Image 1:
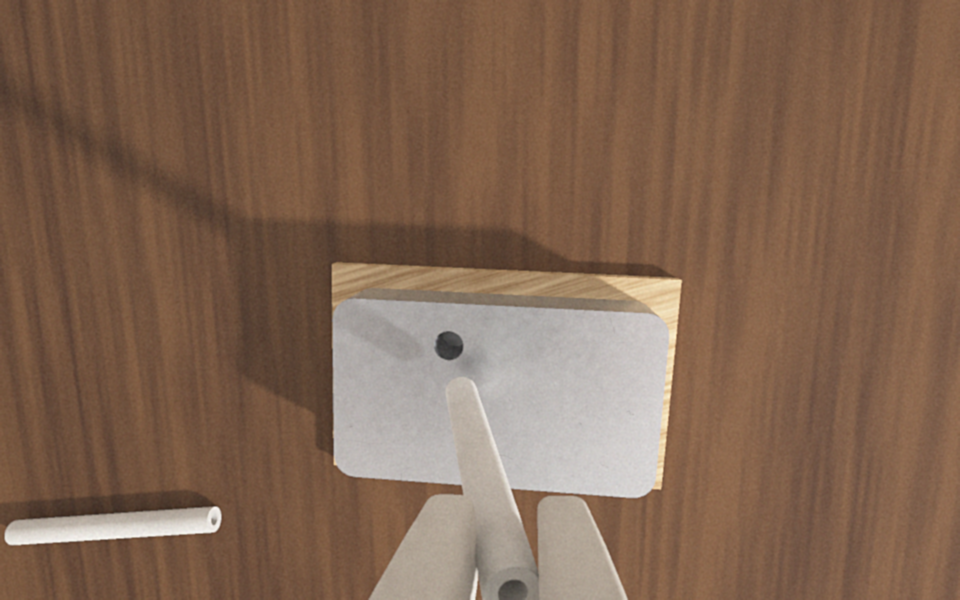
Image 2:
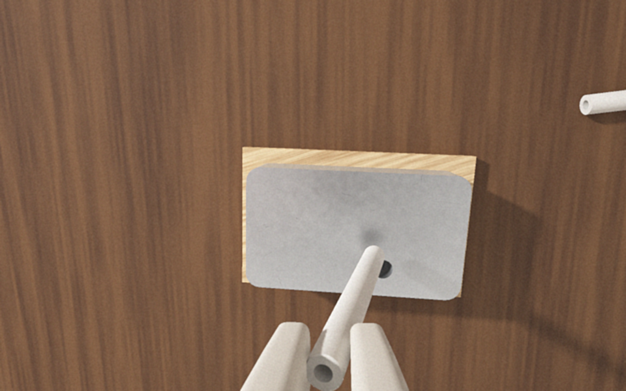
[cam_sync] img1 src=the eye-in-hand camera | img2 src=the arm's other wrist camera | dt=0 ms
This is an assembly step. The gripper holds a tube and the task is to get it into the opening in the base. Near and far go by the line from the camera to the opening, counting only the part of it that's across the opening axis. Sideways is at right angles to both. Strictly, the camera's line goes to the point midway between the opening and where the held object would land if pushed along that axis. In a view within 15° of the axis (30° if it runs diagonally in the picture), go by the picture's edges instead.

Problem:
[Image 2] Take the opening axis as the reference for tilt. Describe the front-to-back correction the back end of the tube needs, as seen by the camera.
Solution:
Leaning away from the camera
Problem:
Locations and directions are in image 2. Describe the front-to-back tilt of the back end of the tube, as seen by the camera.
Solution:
Leaning toward the camera
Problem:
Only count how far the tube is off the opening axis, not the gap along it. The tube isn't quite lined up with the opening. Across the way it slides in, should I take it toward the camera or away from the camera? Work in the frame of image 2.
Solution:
away
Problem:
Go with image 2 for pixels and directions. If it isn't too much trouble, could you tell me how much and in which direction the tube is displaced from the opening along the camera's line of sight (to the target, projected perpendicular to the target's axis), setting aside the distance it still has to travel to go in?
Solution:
10 mm toward the camera
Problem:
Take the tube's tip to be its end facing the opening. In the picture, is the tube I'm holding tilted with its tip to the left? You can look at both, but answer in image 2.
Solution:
No
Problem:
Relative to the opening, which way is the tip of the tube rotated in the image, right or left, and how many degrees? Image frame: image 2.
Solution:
Right, 11 degrees
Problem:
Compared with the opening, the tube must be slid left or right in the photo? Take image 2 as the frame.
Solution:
Right
